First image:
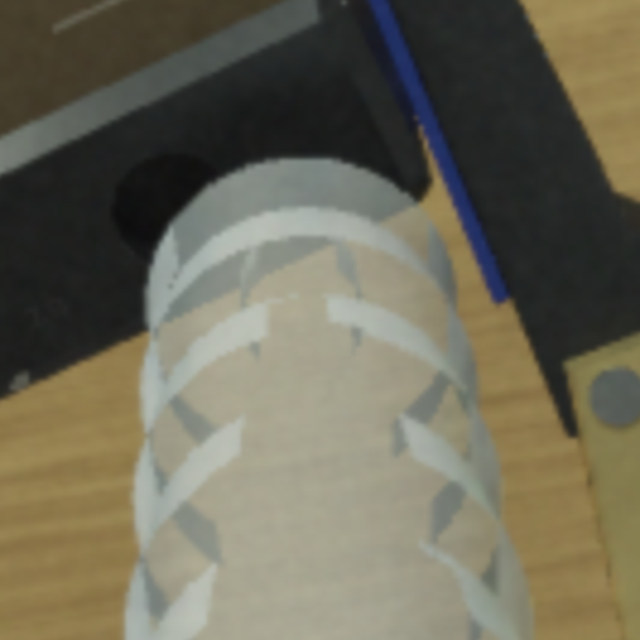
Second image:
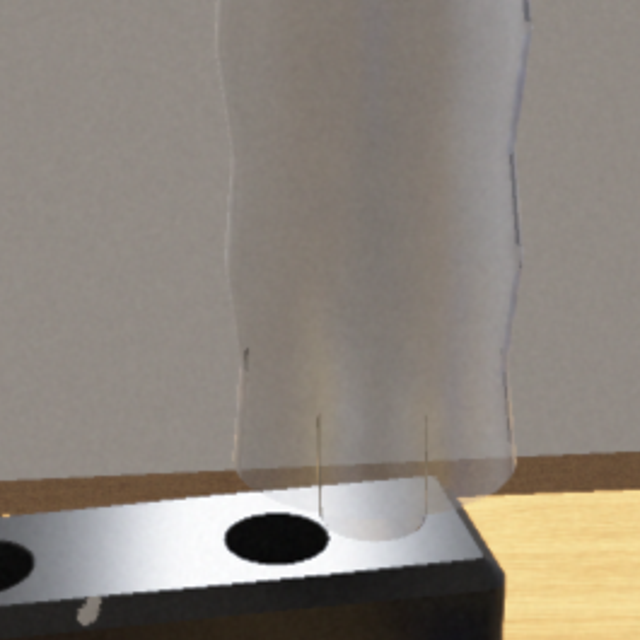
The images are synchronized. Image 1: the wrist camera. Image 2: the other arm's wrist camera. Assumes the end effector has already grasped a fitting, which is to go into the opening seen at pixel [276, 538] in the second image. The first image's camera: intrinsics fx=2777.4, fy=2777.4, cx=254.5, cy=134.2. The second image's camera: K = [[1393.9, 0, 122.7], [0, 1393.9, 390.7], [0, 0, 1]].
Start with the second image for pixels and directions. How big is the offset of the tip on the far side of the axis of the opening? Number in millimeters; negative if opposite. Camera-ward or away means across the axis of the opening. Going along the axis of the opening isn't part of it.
-5.2
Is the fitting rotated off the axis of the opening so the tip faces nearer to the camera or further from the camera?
nearer
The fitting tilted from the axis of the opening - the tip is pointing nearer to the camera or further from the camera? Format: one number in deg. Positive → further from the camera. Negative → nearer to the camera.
-2
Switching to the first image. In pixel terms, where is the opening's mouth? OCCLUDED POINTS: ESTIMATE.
[173, 212]
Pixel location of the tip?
[299, 278]
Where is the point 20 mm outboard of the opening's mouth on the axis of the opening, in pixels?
[175, 324]
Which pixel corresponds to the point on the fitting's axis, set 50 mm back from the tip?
[327, 613]
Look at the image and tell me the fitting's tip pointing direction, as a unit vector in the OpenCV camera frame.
[-0.01, -0.30, 0.95]
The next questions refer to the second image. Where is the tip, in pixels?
[372, 517]
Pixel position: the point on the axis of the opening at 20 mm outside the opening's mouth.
[270, 311]
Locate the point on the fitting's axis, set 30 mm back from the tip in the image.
[371, 129]
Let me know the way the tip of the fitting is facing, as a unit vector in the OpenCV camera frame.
[0.07, 0.92, 0.38]
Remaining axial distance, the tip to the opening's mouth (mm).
4.9 mm
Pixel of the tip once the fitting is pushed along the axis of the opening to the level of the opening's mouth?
[372, 572]
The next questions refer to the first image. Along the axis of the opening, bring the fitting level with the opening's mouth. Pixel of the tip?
[296, 252]
